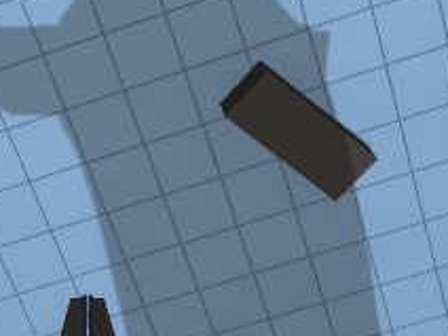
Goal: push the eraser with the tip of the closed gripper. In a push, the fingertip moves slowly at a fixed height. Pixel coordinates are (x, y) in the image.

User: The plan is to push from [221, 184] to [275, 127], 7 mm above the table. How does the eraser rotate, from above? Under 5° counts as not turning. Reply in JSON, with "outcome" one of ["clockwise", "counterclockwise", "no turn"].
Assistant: {"outcome": "clockwise"}
